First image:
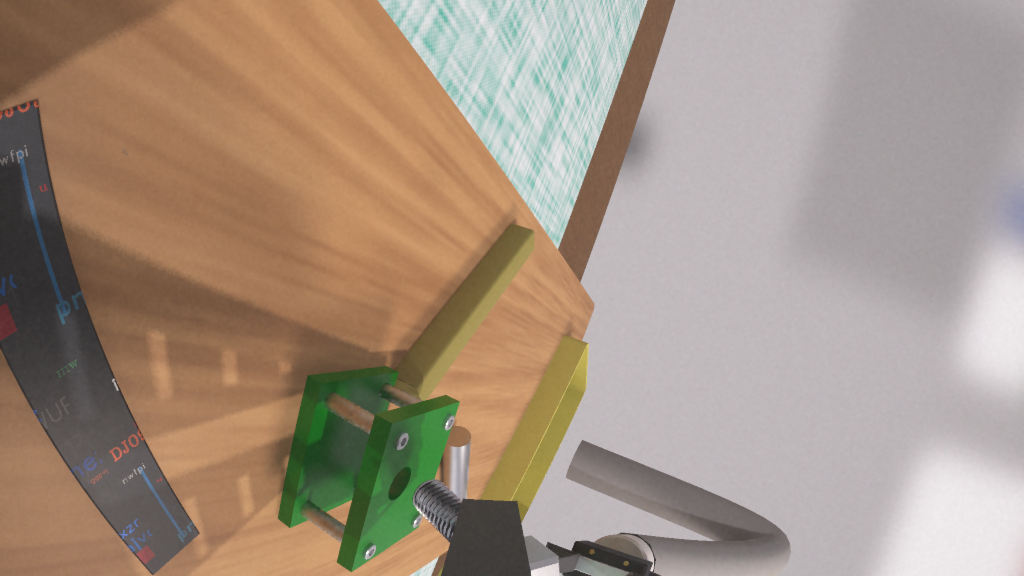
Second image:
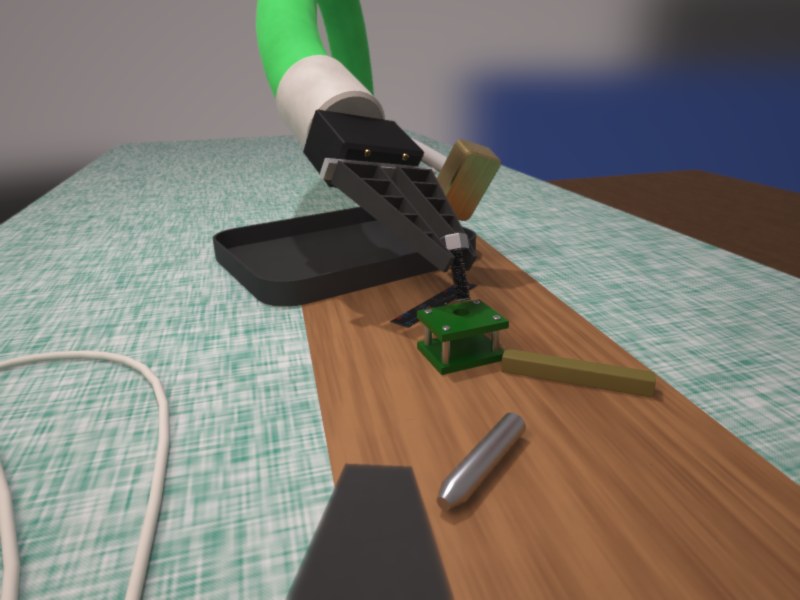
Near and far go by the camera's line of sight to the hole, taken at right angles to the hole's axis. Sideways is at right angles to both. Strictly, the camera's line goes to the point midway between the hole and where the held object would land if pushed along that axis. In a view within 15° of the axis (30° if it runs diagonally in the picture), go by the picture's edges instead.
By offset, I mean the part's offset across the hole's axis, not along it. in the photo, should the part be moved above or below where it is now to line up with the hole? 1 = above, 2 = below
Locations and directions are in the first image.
2

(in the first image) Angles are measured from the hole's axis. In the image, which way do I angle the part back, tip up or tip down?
Tip down

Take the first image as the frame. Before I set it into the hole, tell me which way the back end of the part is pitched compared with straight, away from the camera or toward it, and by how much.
Toward the camera by 27°

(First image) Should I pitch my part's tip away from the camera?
No.

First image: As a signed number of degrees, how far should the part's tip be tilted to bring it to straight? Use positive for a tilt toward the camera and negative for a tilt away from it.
+27°
